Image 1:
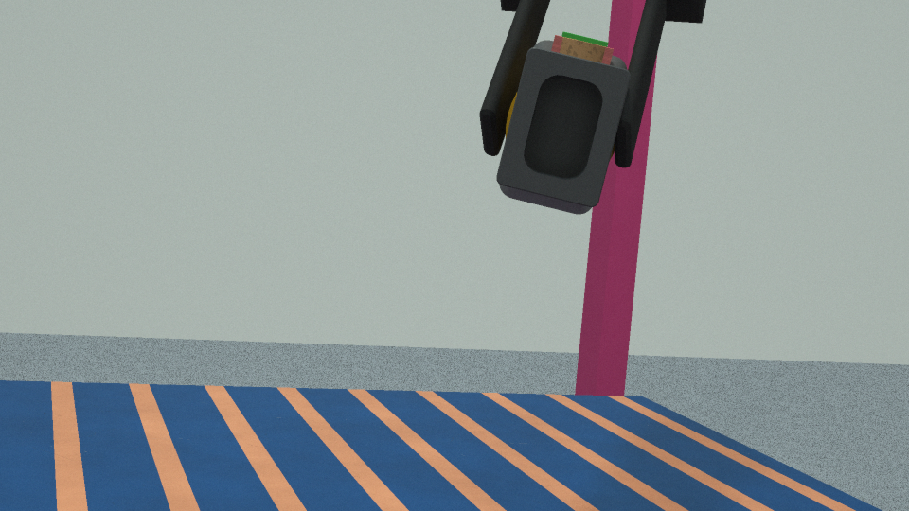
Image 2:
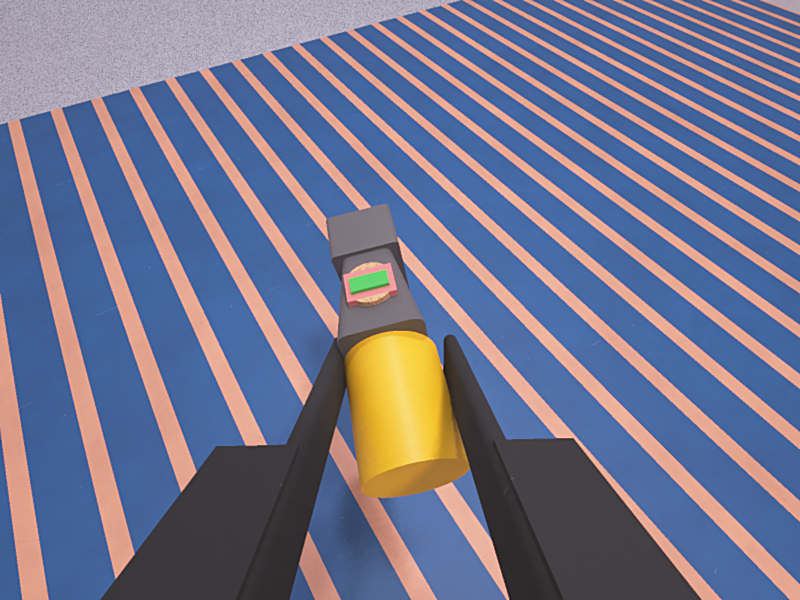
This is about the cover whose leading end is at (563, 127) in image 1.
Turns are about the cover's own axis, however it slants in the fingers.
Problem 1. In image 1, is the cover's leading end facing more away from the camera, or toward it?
Toward
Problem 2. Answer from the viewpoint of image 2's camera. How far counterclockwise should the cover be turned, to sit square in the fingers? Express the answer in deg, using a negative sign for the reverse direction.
-9
